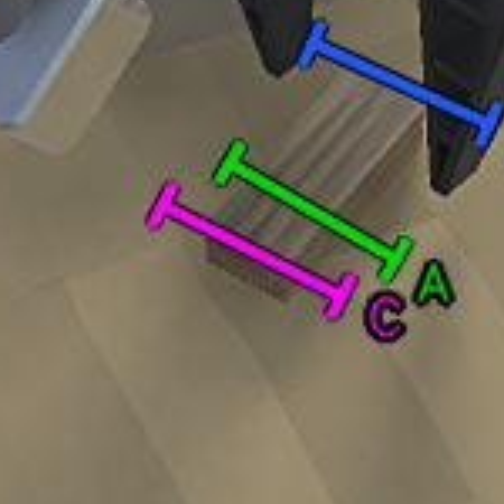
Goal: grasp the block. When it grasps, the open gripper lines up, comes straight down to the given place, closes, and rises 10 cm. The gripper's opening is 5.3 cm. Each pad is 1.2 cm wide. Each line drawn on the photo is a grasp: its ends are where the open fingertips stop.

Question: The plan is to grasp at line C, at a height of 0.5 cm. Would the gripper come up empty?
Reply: No
